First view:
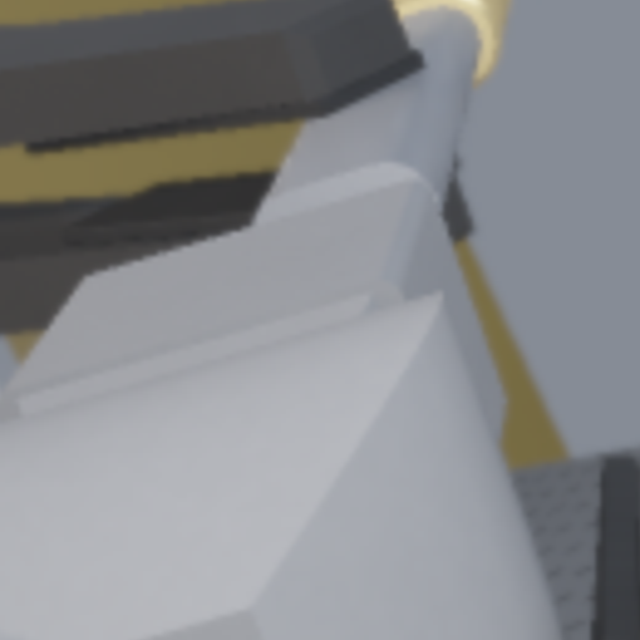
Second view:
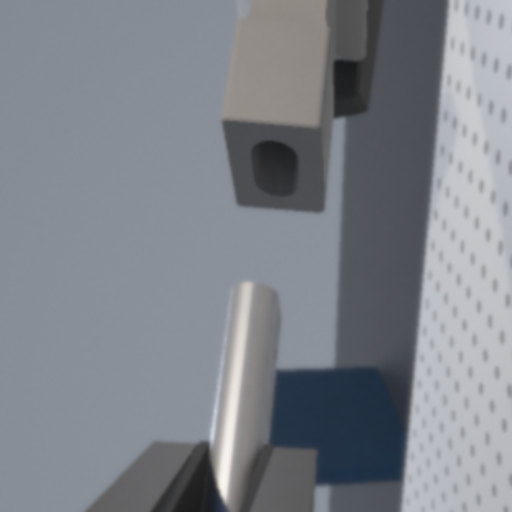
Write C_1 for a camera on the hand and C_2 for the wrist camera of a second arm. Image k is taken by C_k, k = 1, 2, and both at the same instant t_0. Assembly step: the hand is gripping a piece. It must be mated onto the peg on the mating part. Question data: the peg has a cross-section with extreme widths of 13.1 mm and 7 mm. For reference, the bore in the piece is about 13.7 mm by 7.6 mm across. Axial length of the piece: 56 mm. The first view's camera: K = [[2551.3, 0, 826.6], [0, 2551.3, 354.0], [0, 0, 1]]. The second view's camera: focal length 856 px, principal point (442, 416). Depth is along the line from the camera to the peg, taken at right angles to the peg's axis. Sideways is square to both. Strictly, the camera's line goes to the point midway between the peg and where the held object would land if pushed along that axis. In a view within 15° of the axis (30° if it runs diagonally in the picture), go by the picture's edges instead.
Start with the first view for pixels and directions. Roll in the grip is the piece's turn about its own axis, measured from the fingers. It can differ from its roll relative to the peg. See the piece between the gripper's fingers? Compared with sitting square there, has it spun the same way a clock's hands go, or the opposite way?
It has spun the opposite way to a clock's hands, by 21°.

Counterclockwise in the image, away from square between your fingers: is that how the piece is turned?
Yes

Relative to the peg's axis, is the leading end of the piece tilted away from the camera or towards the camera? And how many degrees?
Towards, 1 degree

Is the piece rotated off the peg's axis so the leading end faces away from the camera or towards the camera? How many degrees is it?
Towards, 1 degree

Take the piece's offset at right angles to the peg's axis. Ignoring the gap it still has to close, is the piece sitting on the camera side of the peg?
No

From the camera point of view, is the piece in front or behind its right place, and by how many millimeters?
Behind, 0.8 mm

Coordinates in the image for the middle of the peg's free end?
(345, 225)

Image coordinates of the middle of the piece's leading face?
(296, 346)

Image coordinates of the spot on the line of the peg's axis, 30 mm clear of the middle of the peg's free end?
(295, 356)

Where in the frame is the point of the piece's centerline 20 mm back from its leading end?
(247, 465)

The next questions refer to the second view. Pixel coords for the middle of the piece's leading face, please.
(276, 169)

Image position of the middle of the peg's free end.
(256, 306)

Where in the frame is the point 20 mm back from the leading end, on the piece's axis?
(287, 77)

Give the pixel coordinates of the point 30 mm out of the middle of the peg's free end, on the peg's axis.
(275, 152)

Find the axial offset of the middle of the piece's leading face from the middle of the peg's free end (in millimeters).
25.8 mm

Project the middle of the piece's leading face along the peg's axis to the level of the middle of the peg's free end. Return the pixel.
(260, 304)

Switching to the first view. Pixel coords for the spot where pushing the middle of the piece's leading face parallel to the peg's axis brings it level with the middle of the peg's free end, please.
(339, 235)
